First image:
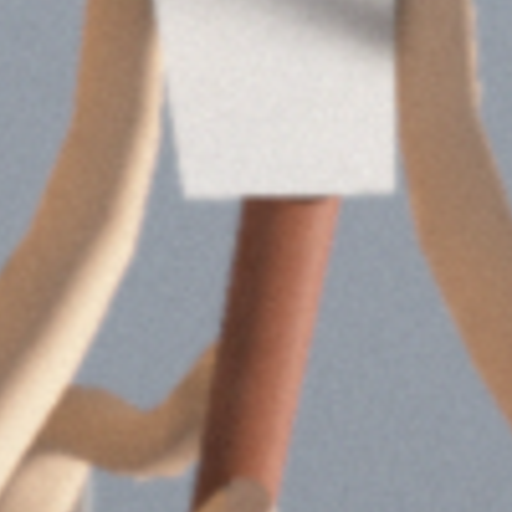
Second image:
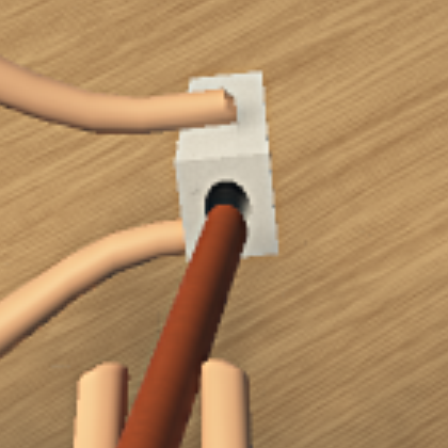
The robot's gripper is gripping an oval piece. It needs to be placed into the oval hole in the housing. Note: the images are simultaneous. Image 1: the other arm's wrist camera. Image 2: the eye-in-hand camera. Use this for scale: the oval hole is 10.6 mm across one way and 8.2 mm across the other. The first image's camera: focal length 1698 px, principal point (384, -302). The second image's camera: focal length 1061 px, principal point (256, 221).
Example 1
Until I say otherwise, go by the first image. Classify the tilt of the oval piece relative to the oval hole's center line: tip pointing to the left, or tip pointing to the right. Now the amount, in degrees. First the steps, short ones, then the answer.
Tip at (295, 176)
30 mm back along its center line: (257, 374)
If it were straight, that would be at (306, 327)
The difference has a component of 51.5 px to the left
At about 9.26 px/mm, that's 51.5 / 9.26 = 5.6 mm
Its tail end leans asin(5.6 / 30) = 11° that way, so its tip points to the right
So: 11° right
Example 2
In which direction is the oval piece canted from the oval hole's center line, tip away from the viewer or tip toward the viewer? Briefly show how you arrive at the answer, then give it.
Tip at (295, 176)
30 mm back along its center line: (257, 374)
If it were straight, that would be at (306, 327)
The difference has a component of 47.2 px toward the viewer
At about 8.78 px/mm, that's 47.2 / 8.78 = 5.4 mm
Its tail end leans asin(5.4 / 30) = 10° that way, so its tip points away from the viewer
So: away
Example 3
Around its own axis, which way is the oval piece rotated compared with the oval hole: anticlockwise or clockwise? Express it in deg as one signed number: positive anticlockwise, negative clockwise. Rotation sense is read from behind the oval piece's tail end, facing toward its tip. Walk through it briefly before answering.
Across its tip, its midline runs from (246, 173) to (343, 178)
Matched to the oval hole, that would run from (246, 171) to (343, 180)
So it's rolled about 3° clockwise
So: -3
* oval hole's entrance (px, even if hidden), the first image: (291, 117)
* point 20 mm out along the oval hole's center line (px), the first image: (299, 229)
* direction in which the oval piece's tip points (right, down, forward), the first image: [0.16, -0.85, -0.50]
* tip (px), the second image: (226, 229)
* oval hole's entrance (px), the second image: (227, 208)
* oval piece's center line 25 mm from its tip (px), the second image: (195, 317)
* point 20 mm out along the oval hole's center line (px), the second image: (226, 251)
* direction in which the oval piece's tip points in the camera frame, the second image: [0.16, -0.52, 0.84]
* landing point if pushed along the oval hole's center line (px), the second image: (227, 208)
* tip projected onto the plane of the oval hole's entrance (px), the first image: (291, 117)
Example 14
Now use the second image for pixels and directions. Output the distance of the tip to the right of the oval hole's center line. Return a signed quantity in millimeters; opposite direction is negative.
0.0
